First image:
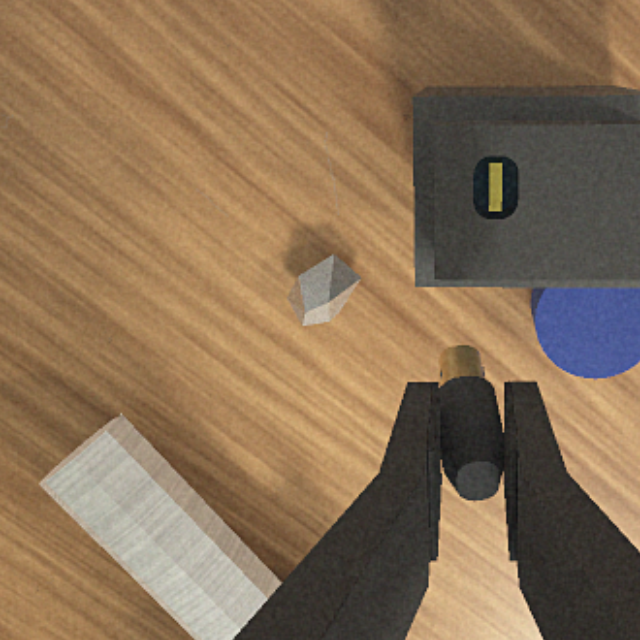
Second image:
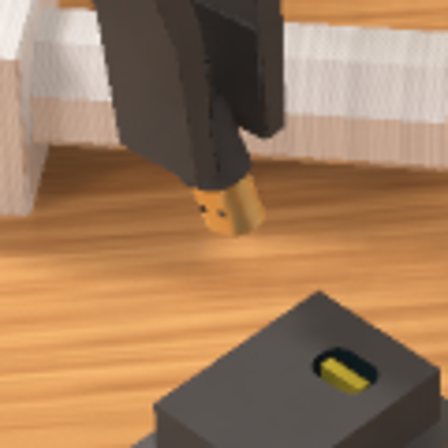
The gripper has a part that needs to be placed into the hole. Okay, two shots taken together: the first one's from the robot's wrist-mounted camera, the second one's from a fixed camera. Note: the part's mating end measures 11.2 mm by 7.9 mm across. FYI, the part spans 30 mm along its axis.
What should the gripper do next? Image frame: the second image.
Tilt the part's rear end 17.7 degrees to the right and 9.0 degrees toward the viewer, pivoting on its tip. Shift the part 18.0 mm to the right and 27.8 mm toward the viewer. Then slide it straight in.
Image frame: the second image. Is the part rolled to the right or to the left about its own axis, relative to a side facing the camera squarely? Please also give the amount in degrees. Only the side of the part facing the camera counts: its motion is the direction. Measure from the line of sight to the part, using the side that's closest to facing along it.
right, 32.7 degrees
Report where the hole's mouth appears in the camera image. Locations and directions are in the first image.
(495, 188)
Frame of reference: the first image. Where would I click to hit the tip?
(459, 368)
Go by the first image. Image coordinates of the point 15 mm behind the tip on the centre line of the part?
(468, 420)
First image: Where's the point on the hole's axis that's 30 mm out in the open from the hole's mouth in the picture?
(501, 215)
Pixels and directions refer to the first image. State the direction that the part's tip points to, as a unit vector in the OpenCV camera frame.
[-0.07, -0.62, 0.78]
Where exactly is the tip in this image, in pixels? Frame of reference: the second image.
(236, 221)
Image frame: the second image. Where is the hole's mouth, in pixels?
(344, 370)
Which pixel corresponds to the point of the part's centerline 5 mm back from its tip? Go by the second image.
(227, 198)
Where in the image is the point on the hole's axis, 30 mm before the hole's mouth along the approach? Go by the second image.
(342, 237)
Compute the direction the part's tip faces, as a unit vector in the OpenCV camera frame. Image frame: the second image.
[0.35, 0.84, 0.40]
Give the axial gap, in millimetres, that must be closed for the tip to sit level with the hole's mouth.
10.2 mm
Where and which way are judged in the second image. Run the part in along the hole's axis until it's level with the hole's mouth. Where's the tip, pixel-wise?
(238, 265)
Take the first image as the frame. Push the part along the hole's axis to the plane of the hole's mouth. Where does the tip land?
(460, 351)
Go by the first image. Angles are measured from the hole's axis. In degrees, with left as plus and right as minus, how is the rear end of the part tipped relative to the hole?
-6.6°
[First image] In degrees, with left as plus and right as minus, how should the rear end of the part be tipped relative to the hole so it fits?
+6.6°
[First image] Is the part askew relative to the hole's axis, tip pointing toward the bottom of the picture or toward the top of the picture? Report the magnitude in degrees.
up, 18.6 degrees
